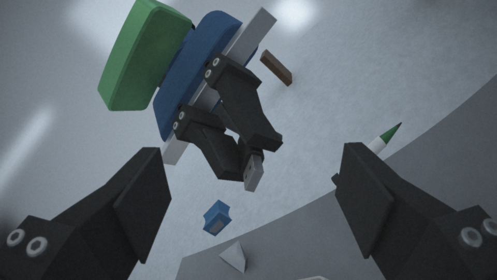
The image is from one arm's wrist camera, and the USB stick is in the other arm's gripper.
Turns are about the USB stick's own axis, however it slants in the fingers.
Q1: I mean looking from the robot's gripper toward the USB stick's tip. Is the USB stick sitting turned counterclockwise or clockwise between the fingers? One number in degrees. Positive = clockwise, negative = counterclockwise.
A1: 16
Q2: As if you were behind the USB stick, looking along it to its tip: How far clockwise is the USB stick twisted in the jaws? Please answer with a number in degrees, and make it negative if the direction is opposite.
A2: 16
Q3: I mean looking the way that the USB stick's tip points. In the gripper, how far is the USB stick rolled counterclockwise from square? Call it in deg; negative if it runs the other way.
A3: -16
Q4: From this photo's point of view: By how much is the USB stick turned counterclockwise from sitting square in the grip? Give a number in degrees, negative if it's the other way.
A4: 16
